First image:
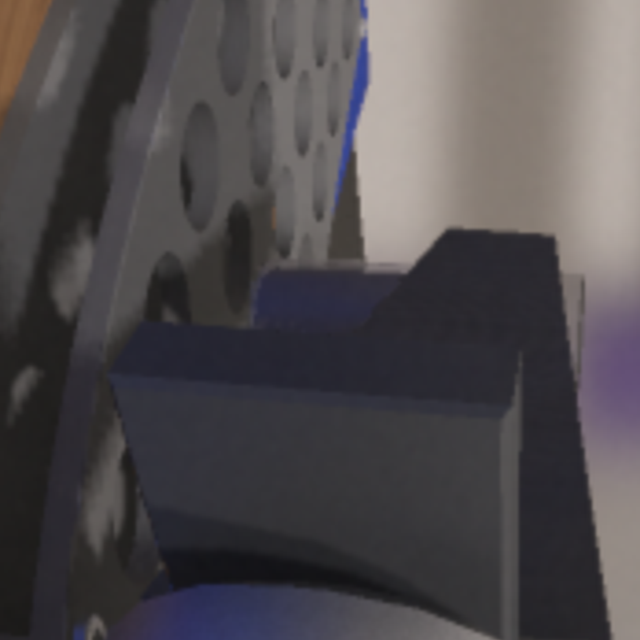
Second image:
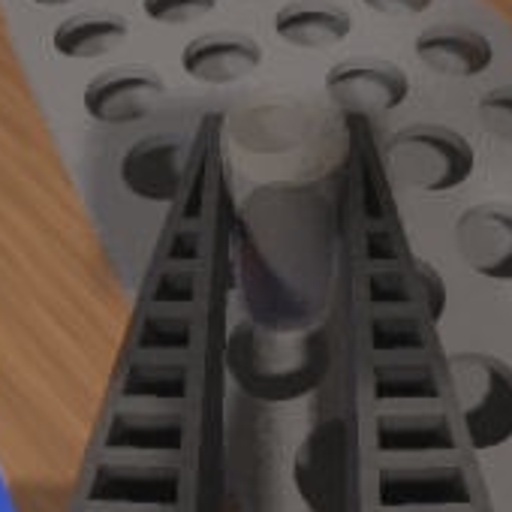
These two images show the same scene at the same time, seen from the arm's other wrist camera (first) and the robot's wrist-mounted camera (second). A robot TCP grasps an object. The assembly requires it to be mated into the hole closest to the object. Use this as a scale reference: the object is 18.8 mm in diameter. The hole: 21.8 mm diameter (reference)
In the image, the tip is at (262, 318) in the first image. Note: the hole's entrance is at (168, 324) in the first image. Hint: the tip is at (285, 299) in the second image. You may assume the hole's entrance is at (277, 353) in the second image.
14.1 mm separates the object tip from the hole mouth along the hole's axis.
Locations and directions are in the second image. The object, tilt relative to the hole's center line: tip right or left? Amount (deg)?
Left, 1 deg
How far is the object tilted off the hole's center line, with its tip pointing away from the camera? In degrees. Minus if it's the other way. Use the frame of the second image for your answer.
2
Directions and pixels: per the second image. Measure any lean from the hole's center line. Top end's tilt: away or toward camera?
toward
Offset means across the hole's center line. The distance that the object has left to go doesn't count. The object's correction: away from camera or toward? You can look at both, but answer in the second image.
Toward the camera.
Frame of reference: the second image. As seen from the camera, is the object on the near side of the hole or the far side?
far
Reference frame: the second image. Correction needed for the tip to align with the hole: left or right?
Left
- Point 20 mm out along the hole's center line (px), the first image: (291, 325)
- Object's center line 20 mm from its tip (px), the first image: (386, 324)
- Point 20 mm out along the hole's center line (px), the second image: (274, 304)
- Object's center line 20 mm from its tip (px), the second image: (285, 245)
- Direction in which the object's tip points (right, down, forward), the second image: [-0.01, 0.60, 0.80]
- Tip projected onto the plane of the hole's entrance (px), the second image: (286, 333)
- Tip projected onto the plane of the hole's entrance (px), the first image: (178, 317)
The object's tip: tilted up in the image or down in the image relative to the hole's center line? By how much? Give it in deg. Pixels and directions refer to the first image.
Up, 2 deg
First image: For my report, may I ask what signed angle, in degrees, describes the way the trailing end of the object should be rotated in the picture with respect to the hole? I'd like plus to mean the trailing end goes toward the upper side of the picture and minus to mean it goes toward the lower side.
+2°
